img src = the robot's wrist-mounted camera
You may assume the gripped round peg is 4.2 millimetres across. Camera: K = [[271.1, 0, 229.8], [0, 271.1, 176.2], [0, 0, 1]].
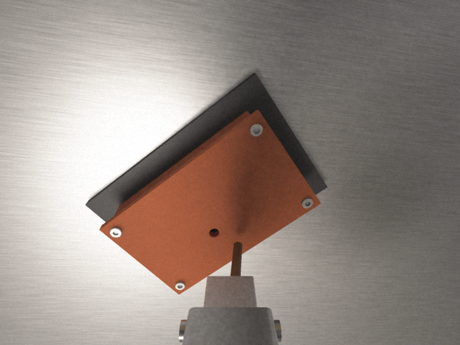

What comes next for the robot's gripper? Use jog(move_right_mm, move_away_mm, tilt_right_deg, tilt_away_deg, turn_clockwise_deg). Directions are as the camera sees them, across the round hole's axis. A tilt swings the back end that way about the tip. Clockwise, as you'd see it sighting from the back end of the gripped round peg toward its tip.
jog(-10.5, -4.2, 10, 6, 0)

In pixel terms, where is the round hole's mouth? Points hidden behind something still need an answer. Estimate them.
(214, 233)

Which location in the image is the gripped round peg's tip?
(237, 245)

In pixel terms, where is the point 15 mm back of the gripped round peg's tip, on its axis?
(236, 265)

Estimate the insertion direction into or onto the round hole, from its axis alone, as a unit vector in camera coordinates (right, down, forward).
[-0.11, -0.42, 0.90]

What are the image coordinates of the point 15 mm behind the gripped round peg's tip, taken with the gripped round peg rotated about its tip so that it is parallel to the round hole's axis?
(242, 267)

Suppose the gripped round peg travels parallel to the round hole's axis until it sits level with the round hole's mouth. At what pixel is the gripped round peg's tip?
(236, 236)
